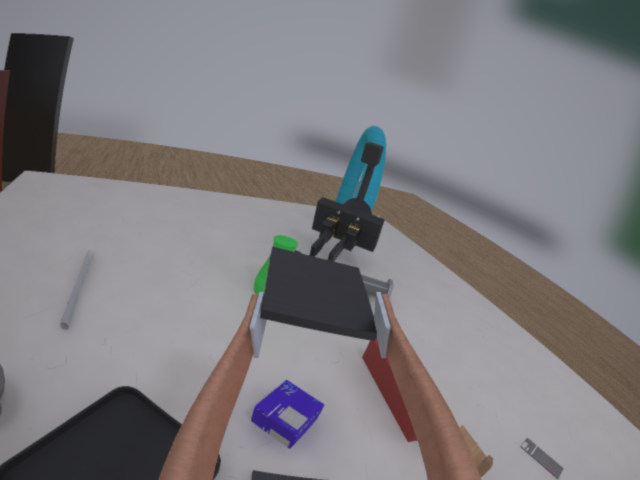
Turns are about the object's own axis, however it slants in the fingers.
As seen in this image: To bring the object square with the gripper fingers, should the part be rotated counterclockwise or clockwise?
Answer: Counterclockwise
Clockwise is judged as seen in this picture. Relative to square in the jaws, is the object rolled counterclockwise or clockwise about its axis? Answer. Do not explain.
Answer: Clockwise
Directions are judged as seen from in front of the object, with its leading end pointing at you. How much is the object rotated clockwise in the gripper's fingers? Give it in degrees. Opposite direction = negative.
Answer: -17
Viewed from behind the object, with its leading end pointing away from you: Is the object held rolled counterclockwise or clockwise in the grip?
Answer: Clockwise
